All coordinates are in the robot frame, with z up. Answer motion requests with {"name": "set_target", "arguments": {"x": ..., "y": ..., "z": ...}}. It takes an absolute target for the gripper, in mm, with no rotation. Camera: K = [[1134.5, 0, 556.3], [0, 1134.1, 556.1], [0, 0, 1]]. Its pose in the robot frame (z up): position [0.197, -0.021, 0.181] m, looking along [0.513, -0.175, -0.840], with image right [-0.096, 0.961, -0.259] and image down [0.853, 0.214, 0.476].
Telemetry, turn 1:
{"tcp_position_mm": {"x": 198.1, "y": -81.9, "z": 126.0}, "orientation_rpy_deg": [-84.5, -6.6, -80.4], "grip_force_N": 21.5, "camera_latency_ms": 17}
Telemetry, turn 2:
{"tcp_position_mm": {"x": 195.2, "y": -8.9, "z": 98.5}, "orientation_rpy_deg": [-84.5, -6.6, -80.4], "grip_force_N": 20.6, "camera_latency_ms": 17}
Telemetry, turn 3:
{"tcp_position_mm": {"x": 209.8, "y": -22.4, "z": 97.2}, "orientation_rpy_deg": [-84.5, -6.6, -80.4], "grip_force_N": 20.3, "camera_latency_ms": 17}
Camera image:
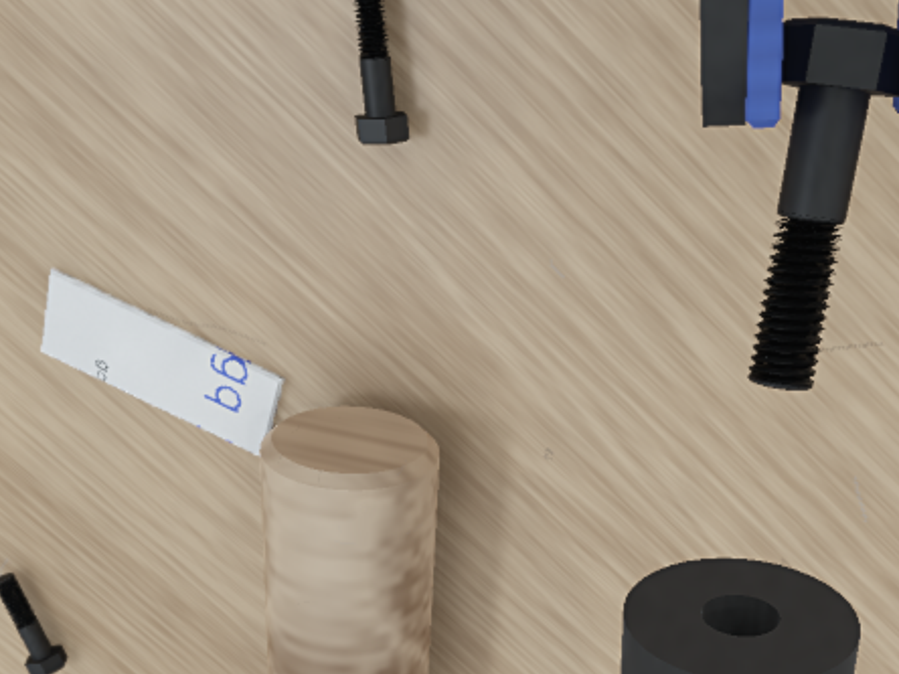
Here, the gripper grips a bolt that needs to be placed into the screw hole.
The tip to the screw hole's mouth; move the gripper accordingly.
{"name": "set_target", "arguments": {"x": 230.4, "y": -21.6, "z": 97.1}}
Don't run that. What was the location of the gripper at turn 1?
{"x": 198.1, "y": -81.9, "z": 126.0}
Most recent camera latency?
17 ms
